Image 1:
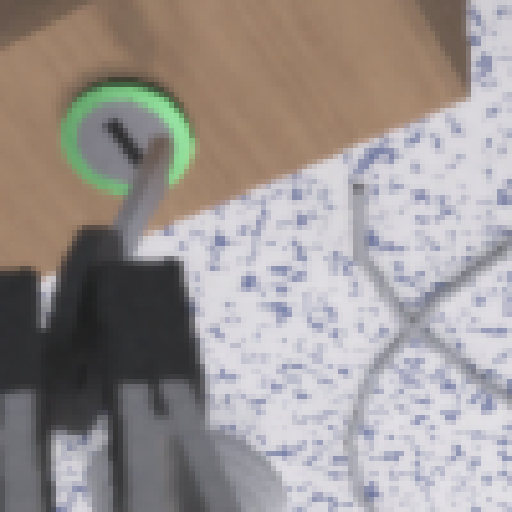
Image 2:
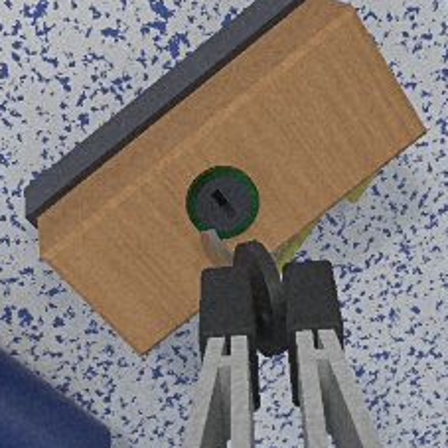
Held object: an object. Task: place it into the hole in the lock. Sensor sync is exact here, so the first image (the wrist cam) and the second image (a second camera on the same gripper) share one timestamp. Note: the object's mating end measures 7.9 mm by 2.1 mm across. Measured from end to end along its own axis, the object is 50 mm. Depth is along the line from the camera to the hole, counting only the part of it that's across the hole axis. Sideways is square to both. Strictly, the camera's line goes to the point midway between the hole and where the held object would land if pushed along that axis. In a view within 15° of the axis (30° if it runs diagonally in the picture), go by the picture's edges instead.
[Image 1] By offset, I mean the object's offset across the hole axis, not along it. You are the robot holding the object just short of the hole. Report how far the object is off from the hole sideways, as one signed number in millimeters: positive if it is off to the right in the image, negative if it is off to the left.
+6 mm
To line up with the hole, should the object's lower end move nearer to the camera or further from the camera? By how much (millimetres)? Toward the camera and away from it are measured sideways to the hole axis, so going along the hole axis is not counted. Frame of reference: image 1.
6 mm further
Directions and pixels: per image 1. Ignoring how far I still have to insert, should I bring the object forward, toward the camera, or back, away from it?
I should bring it back.
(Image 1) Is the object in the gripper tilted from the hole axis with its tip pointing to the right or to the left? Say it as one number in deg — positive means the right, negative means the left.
+7
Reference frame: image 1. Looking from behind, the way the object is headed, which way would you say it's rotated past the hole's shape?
Clockwise.
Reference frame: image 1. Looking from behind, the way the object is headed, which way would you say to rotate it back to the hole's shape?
Counterclockwise.
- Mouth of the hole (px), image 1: (125, 142)
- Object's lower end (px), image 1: (167, 148)
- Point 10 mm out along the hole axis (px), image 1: (114, 186)
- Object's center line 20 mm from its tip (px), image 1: (127, 238)
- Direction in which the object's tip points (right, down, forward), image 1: [0.27, -0.67, 0.69]
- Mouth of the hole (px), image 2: (223, 204)
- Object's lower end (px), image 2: (204, 235)
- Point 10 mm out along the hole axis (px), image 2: (232, 217)
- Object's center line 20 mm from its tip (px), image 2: (231, 266)
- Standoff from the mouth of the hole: 7 mm
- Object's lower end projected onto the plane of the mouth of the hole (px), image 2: (198, 225)
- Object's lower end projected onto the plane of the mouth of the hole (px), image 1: (174, 117)
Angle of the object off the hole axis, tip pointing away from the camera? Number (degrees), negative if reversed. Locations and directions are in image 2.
-4
